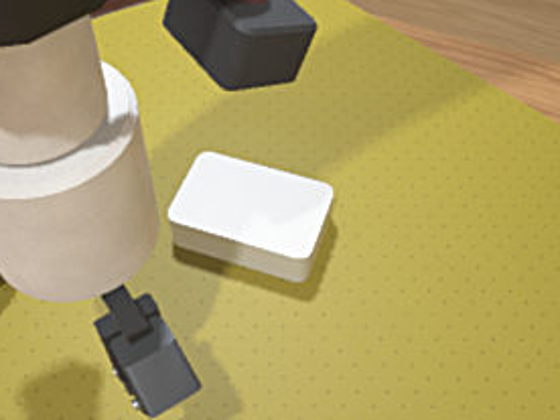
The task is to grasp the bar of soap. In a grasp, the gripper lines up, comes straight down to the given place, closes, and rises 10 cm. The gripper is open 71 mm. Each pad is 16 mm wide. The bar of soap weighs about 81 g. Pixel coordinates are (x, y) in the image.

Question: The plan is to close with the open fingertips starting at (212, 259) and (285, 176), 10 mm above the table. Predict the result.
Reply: It's held firmly, and lifts cleanly.
